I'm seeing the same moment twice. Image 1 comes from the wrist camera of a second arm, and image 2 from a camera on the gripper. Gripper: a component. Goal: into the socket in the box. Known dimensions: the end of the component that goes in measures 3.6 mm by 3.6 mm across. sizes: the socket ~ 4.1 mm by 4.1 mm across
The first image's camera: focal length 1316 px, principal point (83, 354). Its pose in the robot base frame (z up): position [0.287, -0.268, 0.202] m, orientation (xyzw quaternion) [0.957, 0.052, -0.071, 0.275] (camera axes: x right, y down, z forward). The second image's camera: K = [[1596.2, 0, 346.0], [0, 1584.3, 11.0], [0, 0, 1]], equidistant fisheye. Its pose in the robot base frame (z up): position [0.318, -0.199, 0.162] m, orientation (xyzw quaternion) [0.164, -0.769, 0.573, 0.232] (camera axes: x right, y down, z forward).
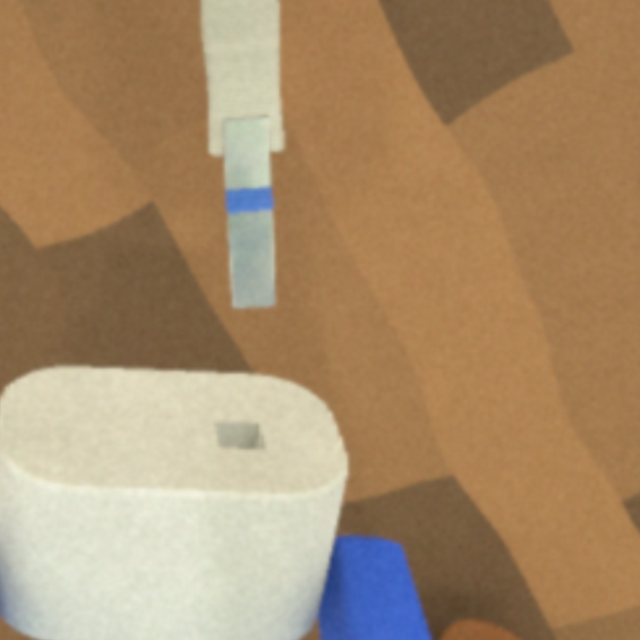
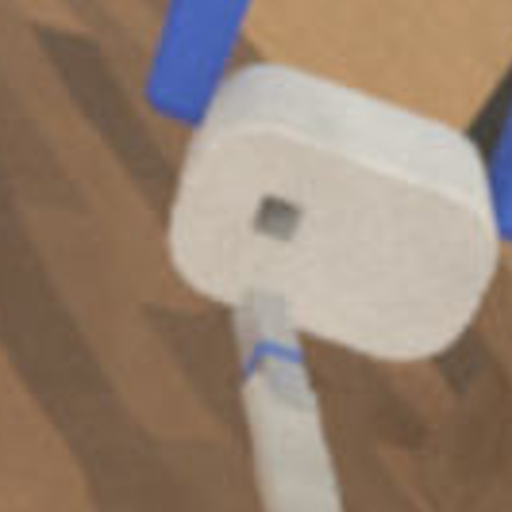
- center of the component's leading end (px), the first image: (253, 297)
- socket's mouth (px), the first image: (239, 435)
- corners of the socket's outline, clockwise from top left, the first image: (213, 421), (259, 422), (266, 449), (219, 447)
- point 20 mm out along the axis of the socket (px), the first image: (271, 225)
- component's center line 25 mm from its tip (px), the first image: (239, 0)
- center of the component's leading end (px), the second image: (259, 305)
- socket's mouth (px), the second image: (277, 219)
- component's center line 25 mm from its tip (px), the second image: (297, 485)
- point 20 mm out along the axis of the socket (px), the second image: (267, 324)
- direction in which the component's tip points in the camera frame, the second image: [-0.16, -0.37, 0.92]
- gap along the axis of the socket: 12.0 mm
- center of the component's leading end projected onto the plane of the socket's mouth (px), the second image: (266, 244)
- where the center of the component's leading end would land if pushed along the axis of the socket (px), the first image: (235, 416)
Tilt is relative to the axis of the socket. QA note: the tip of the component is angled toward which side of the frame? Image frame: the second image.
Left
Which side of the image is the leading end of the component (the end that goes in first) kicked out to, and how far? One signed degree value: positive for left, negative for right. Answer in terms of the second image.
9°
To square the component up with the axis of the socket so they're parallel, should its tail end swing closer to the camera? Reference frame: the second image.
yes
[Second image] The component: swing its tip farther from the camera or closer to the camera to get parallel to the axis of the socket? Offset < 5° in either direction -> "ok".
ok
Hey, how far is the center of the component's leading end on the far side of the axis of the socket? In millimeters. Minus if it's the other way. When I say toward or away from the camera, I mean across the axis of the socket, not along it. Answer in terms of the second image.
2.8
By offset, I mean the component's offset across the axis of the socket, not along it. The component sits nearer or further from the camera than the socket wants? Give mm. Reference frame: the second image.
Further, 2.8 mm.
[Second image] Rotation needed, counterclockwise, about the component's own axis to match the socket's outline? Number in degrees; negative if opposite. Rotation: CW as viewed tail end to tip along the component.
5
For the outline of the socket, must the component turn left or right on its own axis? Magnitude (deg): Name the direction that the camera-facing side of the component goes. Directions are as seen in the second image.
left, 5°
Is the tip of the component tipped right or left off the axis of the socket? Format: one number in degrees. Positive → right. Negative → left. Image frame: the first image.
10
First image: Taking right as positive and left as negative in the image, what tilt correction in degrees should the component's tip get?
-10°
